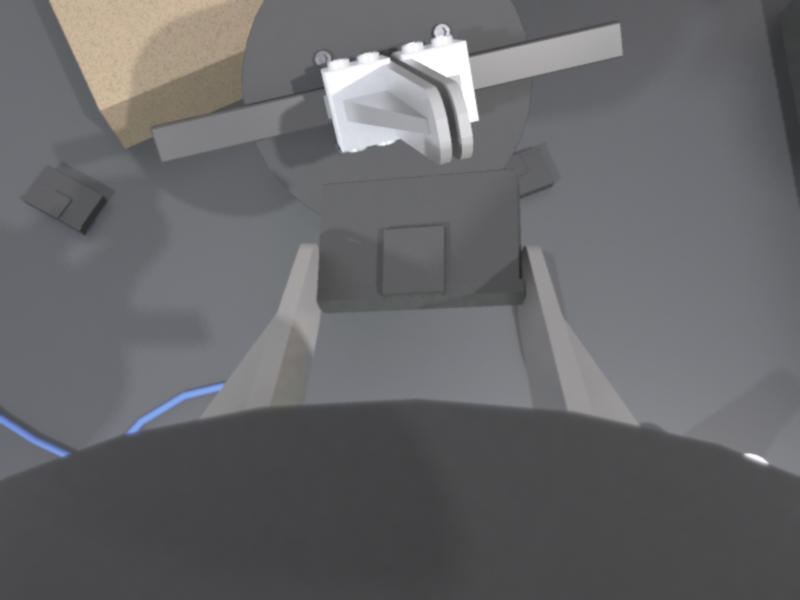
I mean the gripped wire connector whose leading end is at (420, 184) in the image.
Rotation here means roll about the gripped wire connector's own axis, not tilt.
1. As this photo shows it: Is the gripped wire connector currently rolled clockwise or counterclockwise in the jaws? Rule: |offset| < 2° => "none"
Counterclockwise
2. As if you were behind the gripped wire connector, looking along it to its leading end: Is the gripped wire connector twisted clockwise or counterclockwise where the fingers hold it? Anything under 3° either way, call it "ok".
Counterclockwise
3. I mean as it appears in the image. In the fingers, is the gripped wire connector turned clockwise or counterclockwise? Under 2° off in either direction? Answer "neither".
Counterclockwise
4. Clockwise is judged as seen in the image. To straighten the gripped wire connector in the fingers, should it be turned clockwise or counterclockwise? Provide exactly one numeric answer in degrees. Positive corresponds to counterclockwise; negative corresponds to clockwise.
-12
